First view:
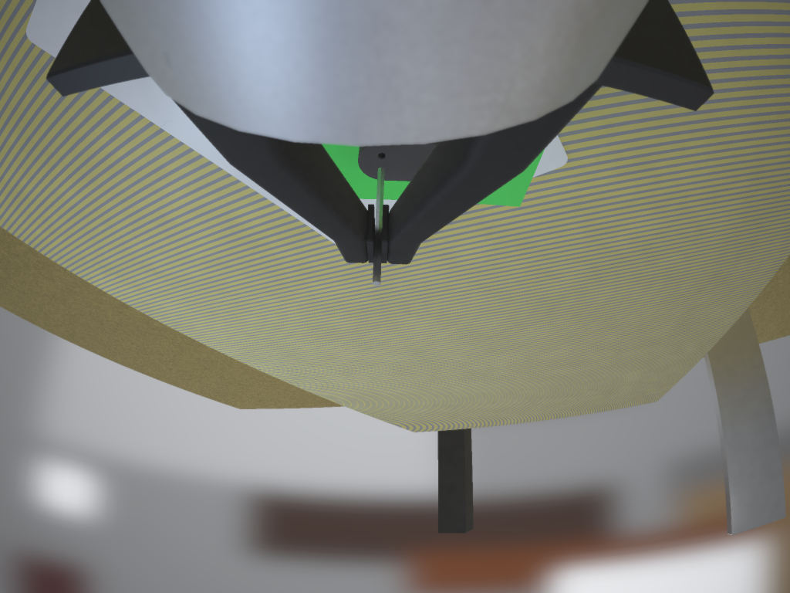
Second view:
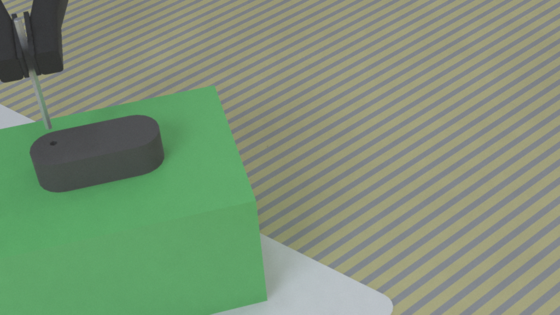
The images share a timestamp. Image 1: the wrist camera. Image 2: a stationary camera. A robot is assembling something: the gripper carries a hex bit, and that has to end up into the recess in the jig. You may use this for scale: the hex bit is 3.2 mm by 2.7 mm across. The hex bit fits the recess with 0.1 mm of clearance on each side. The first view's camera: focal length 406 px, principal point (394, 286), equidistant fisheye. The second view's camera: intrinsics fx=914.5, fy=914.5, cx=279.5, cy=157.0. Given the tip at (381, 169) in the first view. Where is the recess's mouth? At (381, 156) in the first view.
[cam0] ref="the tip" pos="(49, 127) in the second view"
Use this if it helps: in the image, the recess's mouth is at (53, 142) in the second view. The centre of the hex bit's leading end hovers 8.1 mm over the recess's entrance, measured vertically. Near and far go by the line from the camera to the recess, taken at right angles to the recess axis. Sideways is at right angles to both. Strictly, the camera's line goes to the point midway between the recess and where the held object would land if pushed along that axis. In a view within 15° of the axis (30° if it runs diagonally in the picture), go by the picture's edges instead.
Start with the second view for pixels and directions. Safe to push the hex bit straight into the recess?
Yes. It's lined up and straight, so push it straight in.
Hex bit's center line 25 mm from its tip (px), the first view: (379, 216)
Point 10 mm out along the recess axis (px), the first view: (381, 172)
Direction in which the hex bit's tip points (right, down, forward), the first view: [0.01, -0.88, 0.47]
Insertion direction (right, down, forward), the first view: [0.01, -0.88, 0.47]
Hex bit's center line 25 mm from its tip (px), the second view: (34, 79)
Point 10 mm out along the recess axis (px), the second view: (48, 124)
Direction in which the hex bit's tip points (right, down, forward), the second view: [0.07, 0.76, 0.64]
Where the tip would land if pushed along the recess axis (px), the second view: (53, 142)
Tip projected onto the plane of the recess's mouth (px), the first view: (381, 156)
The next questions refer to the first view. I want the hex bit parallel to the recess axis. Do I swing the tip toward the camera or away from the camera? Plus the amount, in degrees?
0°
